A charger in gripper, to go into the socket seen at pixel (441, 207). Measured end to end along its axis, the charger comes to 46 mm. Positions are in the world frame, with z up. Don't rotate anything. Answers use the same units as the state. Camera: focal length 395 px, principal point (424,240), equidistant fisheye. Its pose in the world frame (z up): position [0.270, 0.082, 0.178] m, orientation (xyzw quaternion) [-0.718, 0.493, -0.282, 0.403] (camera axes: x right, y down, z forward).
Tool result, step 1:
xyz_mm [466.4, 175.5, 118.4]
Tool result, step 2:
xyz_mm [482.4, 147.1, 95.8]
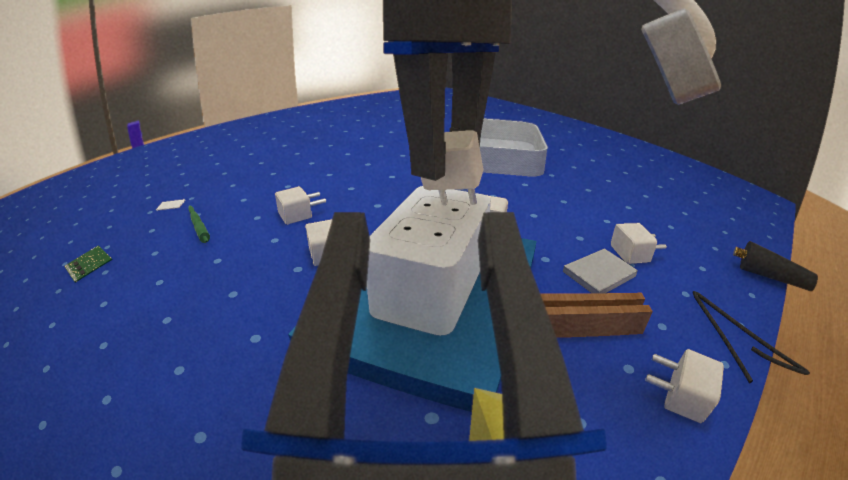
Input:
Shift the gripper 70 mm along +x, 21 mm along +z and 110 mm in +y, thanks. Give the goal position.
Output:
[552.4, 257.1, 116.8]
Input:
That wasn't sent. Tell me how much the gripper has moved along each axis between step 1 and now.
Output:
[16.0, -28.4, -22.6]
